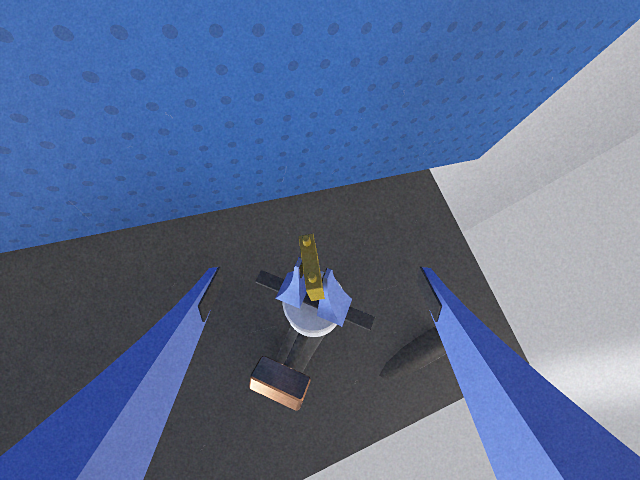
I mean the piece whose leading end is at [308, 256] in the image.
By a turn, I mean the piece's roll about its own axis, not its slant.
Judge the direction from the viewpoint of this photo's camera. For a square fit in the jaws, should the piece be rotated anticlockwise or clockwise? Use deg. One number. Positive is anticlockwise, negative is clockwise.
-31.7
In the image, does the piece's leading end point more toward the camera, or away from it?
toward
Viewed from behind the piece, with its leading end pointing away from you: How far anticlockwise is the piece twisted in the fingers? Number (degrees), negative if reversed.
-31.7
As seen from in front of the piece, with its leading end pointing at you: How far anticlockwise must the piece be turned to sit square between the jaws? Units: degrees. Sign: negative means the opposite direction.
-31.7
